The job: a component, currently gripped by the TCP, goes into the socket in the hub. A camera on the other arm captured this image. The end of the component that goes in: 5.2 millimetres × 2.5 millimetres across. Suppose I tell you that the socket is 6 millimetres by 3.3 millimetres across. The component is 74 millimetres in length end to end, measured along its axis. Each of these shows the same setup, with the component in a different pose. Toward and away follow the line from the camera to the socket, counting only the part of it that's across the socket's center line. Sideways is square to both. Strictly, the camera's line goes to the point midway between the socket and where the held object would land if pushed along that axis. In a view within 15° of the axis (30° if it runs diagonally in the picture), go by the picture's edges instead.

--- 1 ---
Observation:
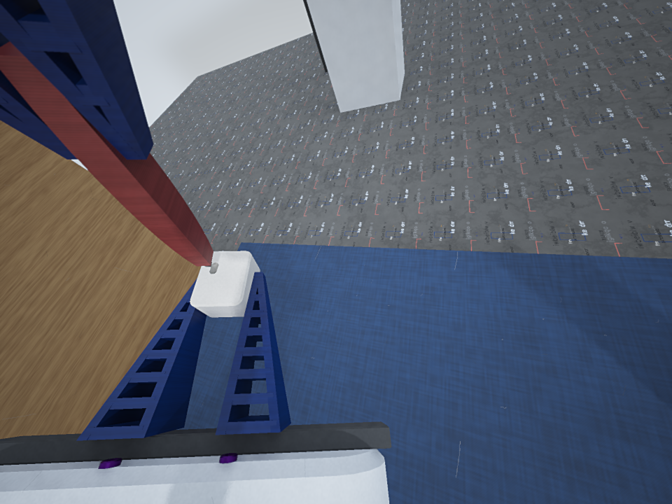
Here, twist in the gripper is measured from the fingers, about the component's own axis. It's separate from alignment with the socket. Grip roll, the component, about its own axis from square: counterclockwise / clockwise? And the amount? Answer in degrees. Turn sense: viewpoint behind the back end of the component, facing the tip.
0°

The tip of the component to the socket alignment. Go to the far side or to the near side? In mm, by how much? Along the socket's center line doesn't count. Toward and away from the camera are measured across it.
far side, 0.1 mm

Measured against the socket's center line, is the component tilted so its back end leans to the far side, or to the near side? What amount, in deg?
near side, 4°

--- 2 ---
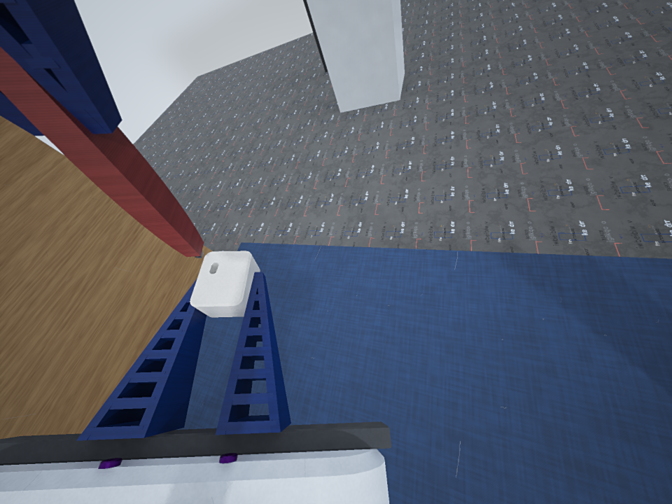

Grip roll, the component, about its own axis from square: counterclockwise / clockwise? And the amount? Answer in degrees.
0°

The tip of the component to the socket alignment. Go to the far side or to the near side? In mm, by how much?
near side, 4.0 mm

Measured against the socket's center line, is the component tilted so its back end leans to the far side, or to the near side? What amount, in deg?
0°

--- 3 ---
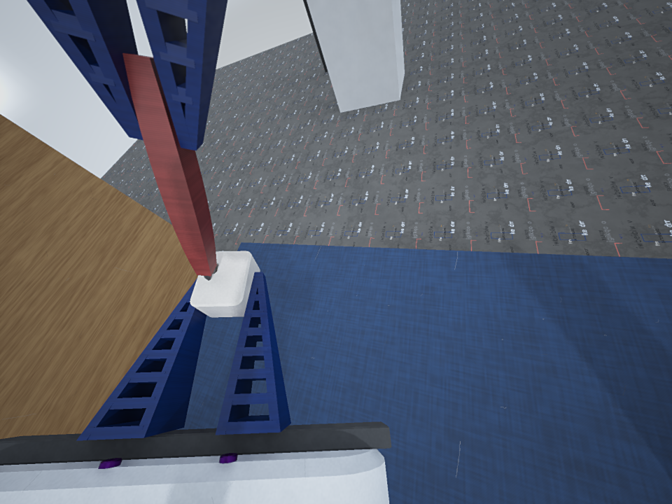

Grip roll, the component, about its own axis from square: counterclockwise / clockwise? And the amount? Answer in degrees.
clockwise, 2°

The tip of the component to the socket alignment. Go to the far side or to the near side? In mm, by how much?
far side, 3.9 mm

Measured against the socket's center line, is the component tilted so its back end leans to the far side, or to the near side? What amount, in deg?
far side, 7°

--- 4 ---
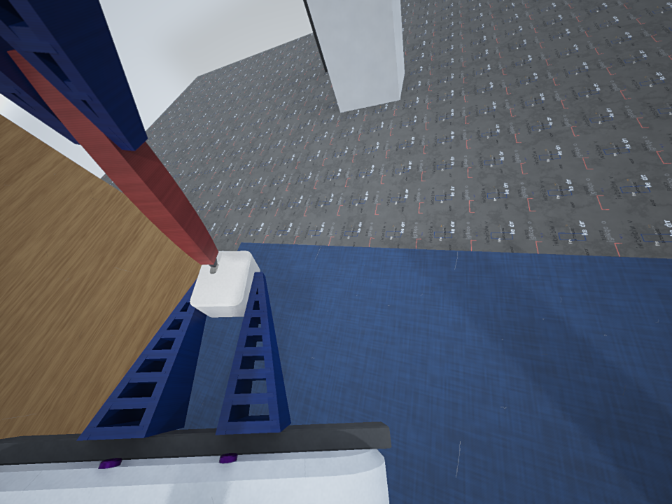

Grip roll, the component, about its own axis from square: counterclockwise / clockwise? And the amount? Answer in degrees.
counterclockwise, 9°

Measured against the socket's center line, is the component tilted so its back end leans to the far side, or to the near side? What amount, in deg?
far side, 7°

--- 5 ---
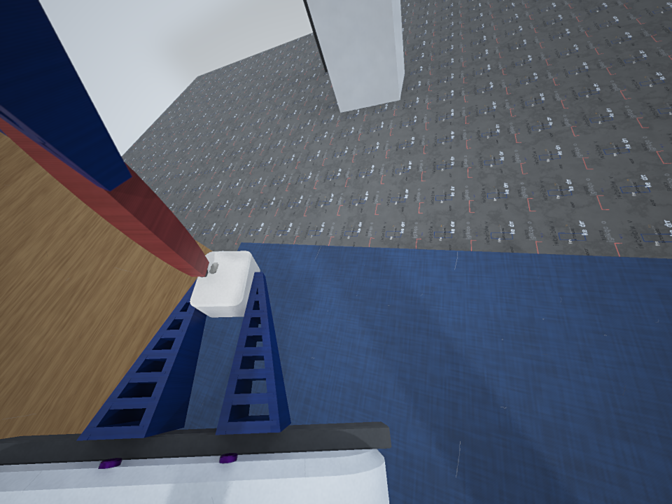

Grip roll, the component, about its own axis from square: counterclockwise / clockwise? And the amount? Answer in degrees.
counterclockwise, 26°

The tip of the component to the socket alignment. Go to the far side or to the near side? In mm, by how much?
far side, 0.2 mm

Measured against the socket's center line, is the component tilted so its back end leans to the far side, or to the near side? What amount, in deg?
near side, 2°

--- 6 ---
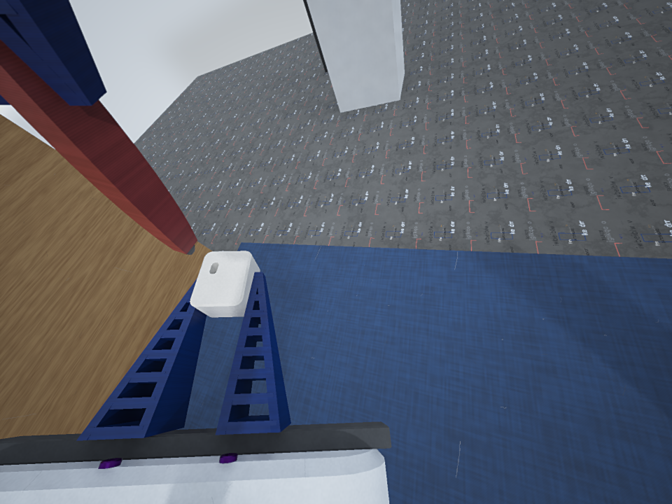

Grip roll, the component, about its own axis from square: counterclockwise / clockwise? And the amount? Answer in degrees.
clockwise, 18°

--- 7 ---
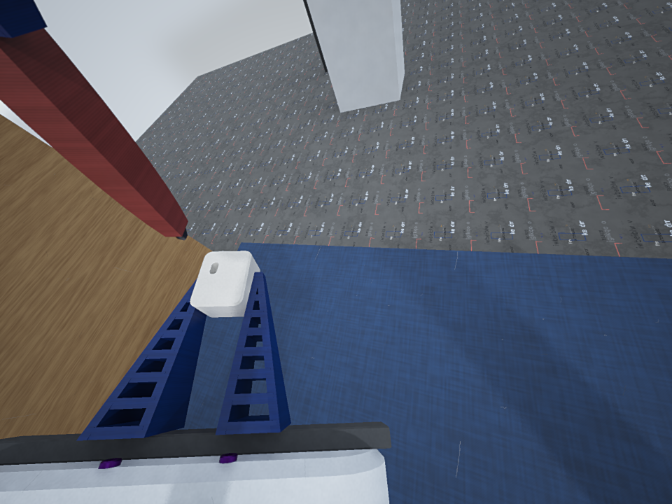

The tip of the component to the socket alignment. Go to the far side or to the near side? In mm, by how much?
far side, 0.1 mm

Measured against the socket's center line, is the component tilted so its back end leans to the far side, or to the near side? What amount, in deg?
0°

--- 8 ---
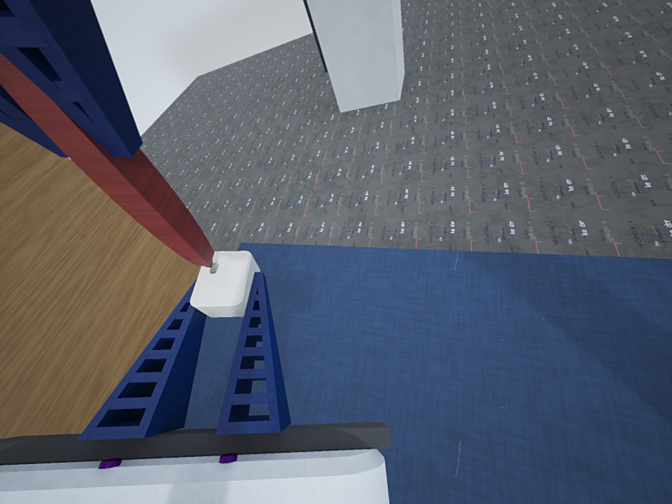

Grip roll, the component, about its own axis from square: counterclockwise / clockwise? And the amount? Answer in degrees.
0°

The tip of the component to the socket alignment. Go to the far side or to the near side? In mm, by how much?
0.0 mm

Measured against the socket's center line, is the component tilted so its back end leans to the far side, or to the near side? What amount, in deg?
0°
